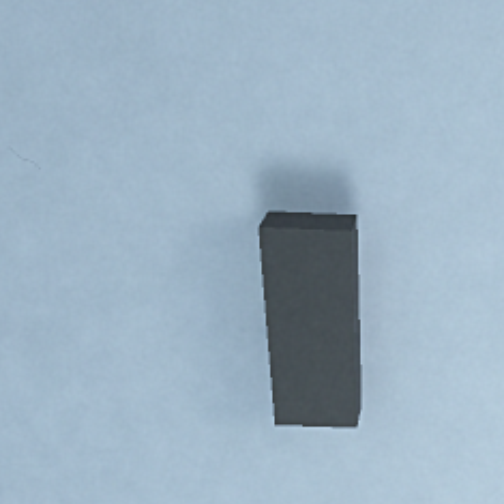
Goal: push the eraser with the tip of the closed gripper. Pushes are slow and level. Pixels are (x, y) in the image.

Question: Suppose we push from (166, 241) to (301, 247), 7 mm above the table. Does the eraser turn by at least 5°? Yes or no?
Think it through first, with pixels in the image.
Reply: In the image, it goes mostly right.
The center of mass is at (314, 324).
The push's line passes above the center of mass.
Pushing right, above the center of mass, turns it clockwise.
Answer: Yes
